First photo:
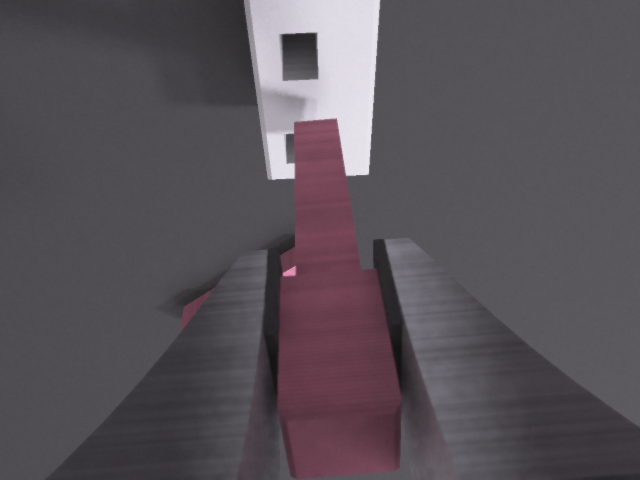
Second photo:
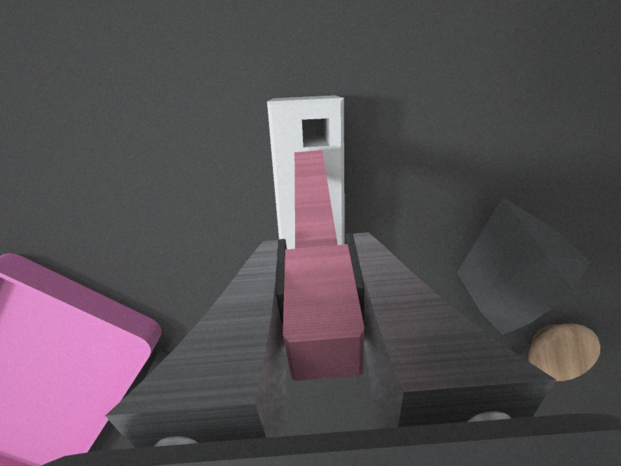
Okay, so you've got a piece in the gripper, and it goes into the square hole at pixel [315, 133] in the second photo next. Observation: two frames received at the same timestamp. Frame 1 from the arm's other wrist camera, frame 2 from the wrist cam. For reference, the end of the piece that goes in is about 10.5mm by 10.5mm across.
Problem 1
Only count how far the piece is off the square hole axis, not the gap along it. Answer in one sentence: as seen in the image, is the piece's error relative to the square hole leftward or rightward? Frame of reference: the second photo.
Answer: Its error is leftward.
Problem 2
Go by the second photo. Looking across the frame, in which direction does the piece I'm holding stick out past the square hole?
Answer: To the left.
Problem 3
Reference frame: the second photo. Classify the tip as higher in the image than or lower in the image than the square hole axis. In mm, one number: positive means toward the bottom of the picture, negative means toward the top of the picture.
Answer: +10.4
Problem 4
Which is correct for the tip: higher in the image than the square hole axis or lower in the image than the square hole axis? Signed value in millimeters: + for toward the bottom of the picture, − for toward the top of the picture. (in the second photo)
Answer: +10.4
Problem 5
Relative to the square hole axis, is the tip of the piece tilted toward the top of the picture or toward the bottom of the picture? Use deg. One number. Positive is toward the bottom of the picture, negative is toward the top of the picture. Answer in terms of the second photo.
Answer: -13.8
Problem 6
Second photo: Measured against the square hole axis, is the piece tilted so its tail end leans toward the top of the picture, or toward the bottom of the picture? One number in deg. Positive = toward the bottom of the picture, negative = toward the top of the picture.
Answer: +13.8
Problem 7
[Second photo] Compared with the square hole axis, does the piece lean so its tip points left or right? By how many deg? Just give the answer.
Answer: Left, 0.5 deg
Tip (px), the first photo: (317, 139)
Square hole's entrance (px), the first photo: (304, 148)
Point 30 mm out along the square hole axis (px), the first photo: (308, 232)
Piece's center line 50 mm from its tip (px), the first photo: (328, 268)
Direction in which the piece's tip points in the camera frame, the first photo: [-0.04, -0.60, 0.80]
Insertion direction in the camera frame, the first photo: [-0.05, -0.77, 0.63]
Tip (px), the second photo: (309, 163)
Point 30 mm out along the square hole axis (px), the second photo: (320, 145)
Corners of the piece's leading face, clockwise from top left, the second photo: (294, 152), (322, 149), (323, 174), (297, 177)
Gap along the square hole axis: 8.7 mm
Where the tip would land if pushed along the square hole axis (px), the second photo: (308, 159)
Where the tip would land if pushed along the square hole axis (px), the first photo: (315, 117)
